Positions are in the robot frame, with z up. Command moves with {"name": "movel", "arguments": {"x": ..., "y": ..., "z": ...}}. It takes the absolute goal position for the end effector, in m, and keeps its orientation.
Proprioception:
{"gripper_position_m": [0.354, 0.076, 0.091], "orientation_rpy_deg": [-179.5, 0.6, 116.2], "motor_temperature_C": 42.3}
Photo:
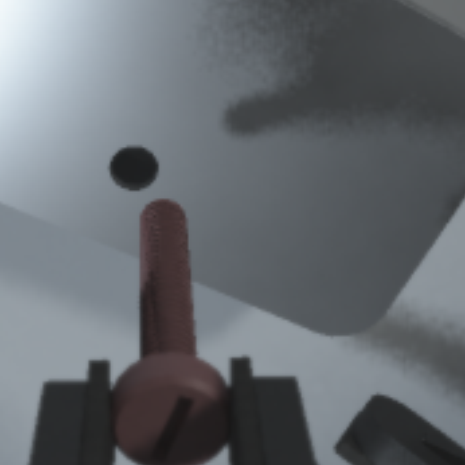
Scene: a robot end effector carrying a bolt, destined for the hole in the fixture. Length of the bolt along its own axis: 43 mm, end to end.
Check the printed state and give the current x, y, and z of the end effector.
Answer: [0.354, 0.076, 0.091]
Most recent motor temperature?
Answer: 42.3 C
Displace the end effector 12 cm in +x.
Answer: {"name": "movel", "arguments": {"x": 0.474, "y": 0.076, "z": 0.091}}
